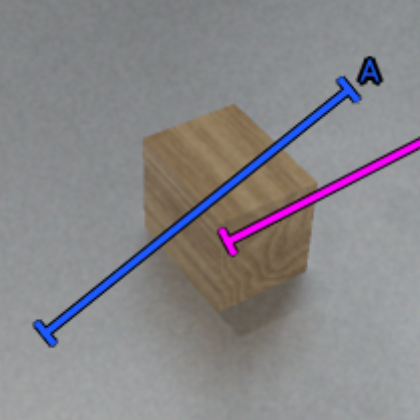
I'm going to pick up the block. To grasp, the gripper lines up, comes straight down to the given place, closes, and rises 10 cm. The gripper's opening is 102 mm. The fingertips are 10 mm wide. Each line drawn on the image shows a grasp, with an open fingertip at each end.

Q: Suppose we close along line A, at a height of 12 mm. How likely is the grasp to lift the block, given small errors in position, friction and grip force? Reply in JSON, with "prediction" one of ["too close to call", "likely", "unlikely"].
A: {"prediction": "likely"}
